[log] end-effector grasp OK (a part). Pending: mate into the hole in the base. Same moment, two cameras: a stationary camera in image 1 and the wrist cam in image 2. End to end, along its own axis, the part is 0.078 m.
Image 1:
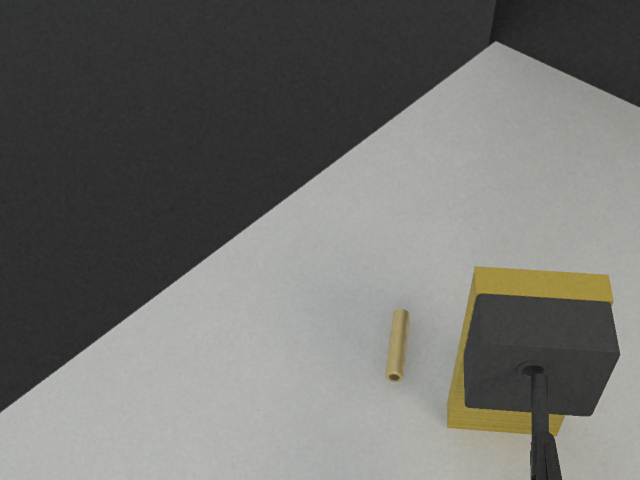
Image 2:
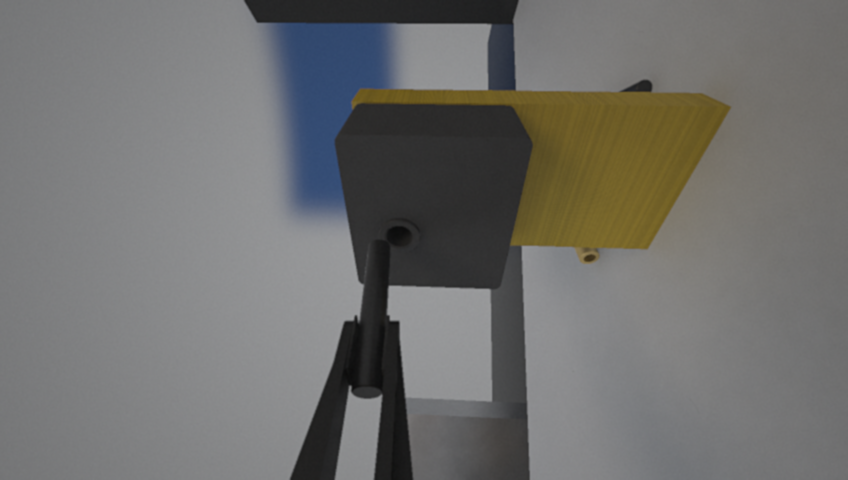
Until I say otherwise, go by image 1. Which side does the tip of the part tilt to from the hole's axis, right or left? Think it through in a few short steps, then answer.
Tip at (539, 376)
30 mm back along its center line: (540, 413)
If it were straight, that would be at (543, 412)
The difference has a component of 3.3 px left
At about 1.42 px/mm, that's 3.3 / 1.42 = 2.3 mm
Its tail end leans asin(2.3 / 30) = 4° that way, so its tip points right
Final answer: Right
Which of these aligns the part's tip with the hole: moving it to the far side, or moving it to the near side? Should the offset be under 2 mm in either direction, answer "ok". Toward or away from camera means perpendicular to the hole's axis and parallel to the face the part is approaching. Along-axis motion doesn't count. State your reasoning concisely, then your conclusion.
Image 1: tip at (539, 376), hole at (533, 371)
Image 2: tip at (379, 246), hole at (399, 237)
Let g be the gap along the axis, d the offset away from image 1's camera, and s the offset to the right in image 1
s ≈ 4.3 mm
In image 1 it looks 4.2 mm out along the axis: 0.84 g + 0.55 d = 4.2
In image 2 it looks -10.0 mm across the axis (right is positive): 0.92 d - 0.38 s = -10.0
Solving: g = 11.0 mm, d = -9.1 mm
Final answer: Far side
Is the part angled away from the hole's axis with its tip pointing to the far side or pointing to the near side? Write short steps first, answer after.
If it were straight, the part would be seen about 57° from end-on
It's seen about 61° from end-on
Its tail end leans 61 - 57 = 4° to the far side, so its tip points to the near side
Final answer: Near side
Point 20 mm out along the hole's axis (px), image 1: (535, 394)
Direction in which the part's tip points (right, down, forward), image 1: [0.15, -0.78, 0.60]
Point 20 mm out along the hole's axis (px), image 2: (395, 261)
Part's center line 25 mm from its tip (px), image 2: (376, 282)
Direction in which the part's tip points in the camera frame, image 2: [-0.03, -0.68, 0.73]
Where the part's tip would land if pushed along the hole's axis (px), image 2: (382, 234)
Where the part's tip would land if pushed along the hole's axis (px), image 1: (538, 364)
